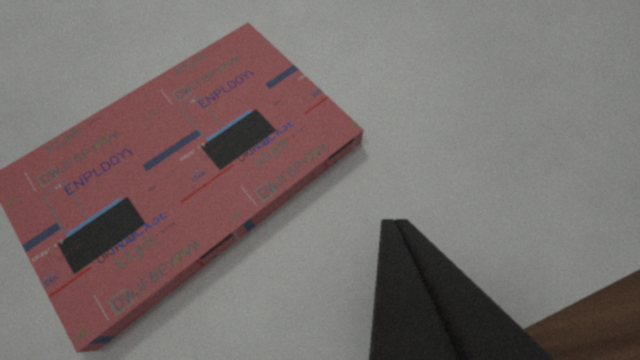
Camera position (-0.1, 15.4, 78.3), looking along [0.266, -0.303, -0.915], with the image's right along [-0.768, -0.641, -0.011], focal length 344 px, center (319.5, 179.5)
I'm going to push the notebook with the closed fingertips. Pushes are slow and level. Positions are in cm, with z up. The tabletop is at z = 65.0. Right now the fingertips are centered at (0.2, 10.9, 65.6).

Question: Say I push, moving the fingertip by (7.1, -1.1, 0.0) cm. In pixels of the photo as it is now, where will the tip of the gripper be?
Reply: (276, 108)

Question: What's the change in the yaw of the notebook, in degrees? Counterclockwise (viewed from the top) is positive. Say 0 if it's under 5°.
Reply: 22

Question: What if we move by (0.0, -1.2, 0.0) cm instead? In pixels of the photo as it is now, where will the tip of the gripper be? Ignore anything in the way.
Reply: (412, 202)

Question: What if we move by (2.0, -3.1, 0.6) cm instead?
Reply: (399, 134)
